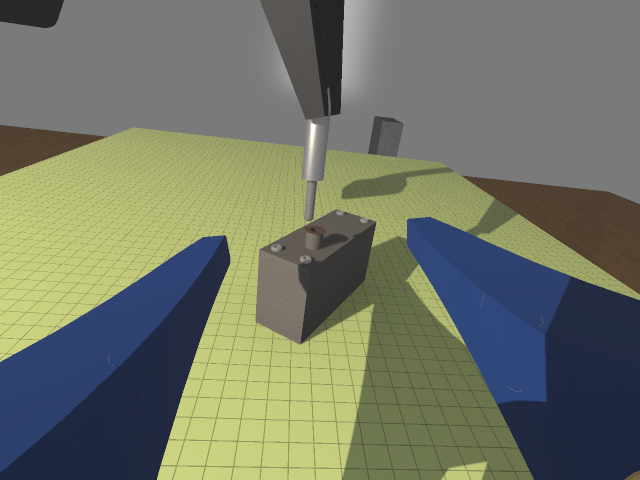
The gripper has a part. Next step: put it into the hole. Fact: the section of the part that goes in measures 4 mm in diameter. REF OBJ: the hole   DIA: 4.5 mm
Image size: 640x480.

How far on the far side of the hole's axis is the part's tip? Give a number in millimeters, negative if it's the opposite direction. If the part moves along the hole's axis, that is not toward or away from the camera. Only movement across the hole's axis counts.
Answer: -9.7
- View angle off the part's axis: 70 deg
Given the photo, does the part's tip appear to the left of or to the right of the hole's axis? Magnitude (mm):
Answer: Left, 3.6 mm
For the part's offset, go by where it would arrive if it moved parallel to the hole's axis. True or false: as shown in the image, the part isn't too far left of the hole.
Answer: False
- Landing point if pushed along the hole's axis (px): [306, 237]
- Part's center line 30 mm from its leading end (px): [315, 148]
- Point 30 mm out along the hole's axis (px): [323, 166]
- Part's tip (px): [308, 219]
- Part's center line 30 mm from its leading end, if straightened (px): [316, 149]
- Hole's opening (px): [315, 230]
